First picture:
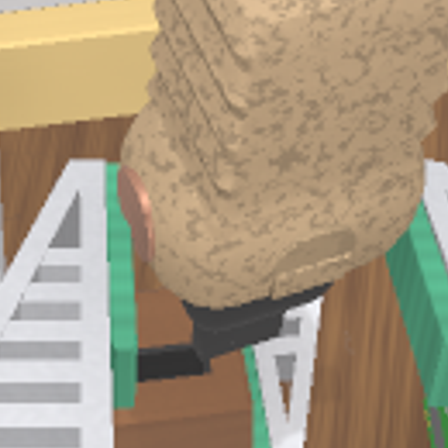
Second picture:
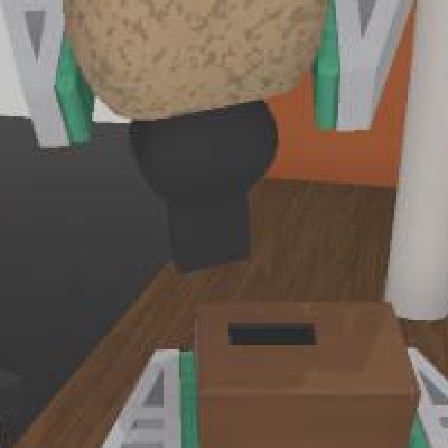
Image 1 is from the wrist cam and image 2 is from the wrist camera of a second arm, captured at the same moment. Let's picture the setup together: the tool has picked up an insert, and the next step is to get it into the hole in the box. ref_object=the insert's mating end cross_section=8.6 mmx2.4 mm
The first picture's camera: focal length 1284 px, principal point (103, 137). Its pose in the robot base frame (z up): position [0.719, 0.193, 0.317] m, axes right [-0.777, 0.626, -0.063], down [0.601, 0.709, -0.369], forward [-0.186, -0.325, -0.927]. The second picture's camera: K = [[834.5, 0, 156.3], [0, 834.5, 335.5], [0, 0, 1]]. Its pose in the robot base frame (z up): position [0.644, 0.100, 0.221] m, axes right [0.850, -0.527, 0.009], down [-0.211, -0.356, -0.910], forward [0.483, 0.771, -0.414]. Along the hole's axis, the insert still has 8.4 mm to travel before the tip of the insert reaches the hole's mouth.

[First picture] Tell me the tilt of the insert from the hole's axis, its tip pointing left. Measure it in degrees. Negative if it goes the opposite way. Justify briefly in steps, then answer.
Tip at (234, 340)
30 mm back along its center line: (272, 166)
If it were straight, that would be at (236, 155)
The difference has a component of 35.0 px right
At about 12.36 px/mm, that's 35.0 / 12.36 = 2.8 mm
Its tail end leans asin(2.8 / 30) = 5° that way, so its tip points left
Final answer: 5

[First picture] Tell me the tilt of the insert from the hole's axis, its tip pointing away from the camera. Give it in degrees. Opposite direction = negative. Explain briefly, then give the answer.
If it were straight, the insert would be seen about 30° from end-on
It's seen about 28° from end-on
Its tail end leans 30 - 28 = 2° closer to the camera, so its tip points farther from the camera
Final answer: 2

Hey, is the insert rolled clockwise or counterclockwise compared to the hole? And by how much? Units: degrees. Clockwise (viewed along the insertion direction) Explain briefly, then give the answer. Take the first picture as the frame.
Across its tip, its midline runs from (196, 352) to (271, 328)
Matched to the hole, that would run from (194, 343) to (274, 336)
So it's rolled about 14° counterclockwise
Final answer: Counterclockwise, 14°

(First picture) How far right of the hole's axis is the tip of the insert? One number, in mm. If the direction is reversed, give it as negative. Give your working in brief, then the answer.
Tip at (234, 340), hole at (161, 362)
Gap along the axis ≈ 8.4 mm
Pushed straight in, it lands at (234, 380)
Its miss has a component of 72.0 px right
Scale that way ≈ 9.49 px/mm
Offset = 72.0 / 9.49 = 7.6 mm
Final answer: 7.6

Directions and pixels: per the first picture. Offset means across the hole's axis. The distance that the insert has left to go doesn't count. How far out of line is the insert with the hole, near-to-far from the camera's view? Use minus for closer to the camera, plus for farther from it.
-2.3 mm

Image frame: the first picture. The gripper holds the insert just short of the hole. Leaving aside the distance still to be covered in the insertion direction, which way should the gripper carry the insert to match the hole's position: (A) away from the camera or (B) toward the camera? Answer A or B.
A

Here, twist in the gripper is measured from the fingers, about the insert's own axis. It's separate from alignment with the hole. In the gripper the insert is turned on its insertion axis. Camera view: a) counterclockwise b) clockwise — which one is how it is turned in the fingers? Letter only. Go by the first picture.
a
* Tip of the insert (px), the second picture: (211, 261)
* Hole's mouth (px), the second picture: (271, 333)
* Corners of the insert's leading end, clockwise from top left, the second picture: (174, 263), (242, 249), (248, 259), (179, 274)
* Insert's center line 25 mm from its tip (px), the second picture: (195, 45)
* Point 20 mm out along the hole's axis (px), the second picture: (287, 187)
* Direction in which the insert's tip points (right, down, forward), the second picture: [0.10, 0.78, 0.62]
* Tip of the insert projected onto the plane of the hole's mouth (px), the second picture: (209, 316)
